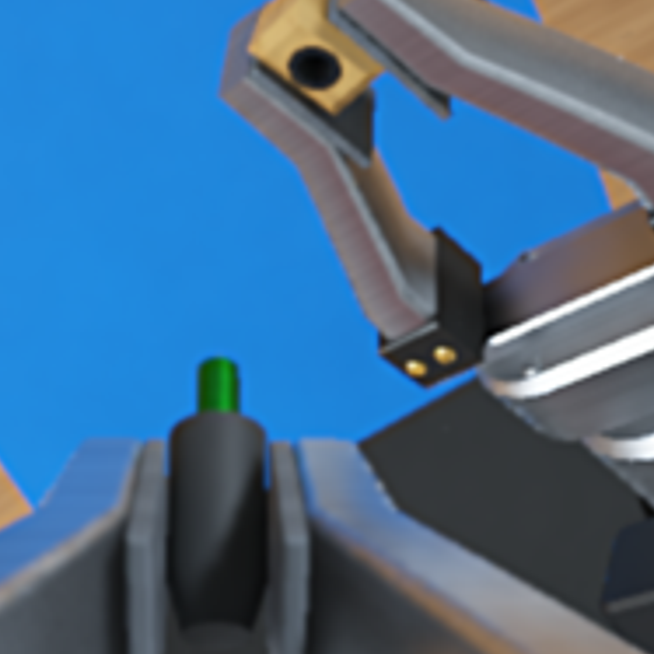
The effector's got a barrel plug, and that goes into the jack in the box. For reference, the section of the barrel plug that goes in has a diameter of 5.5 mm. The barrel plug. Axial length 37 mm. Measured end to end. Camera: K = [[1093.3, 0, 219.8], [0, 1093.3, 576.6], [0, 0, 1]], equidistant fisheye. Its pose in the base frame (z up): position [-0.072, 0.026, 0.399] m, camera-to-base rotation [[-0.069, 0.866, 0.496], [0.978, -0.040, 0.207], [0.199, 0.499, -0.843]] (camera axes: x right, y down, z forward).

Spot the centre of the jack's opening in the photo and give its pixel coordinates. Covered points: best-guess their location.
(314, 68)
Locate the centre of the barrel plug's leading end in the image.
(218, 364)
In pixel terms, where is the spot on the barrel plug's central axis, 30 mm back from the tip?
(216, 580)
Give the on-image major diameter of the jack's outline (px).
36 px
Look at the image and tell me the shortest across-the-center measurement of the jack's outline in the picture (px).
28 px
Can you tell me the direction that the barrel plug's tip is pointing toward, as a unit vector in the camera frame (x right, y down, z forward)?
[0.01, -0.91, 0.42]
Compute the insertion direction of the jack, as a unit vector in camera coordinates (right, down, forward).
[0.21, -0.85, 0.48]
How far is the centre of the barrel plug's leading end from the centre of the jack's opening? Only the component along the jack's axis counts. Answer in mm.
67.2 mm
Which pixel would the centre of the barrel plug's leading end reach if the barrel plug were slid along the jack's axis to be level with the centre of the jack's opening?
(304, 70)
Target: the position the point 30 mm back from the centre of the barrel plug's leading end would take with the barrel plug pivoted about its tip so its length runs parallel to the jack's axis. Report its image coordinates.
(161, 566)
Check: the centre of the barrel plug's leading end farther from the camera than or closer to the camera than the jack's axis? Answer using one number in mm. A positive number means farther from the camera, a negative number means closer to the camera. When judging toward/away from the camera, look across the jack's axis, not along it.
0.9
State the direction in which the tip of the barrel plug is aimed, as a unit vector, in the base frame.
[-0.58, 0.13, -0.81]
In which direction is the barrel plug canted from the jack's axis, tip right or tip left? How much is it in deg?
Left, 12 deg
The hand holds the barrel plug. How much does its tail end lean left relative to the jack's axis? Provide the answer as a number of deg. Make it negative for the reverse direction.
-12
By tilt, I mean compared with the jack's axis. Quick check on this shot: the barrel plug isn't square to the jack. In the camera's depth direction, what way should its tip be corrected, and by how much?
Away from the camera, 2°
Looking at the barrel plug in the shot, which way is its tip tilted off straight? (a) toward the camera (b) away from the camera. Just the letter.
a
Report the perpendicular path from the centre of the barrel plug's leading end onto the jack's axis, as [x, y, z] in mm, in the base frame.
[-0.5, 1.5, 1.0]
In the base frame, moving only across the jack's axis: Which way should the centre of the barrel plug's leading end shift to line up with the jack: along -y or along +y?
+y
